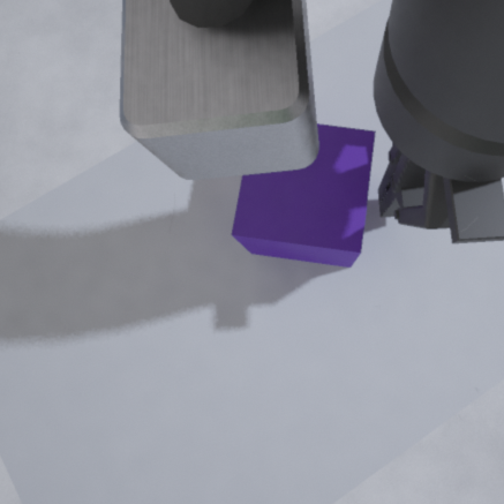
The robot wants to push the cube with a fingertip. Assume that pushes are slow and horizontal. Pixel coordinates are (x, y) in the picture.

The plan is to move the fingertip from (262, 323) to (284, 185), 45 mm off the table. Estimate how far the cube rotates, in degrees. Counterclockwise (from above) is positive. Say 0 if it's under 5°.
-19
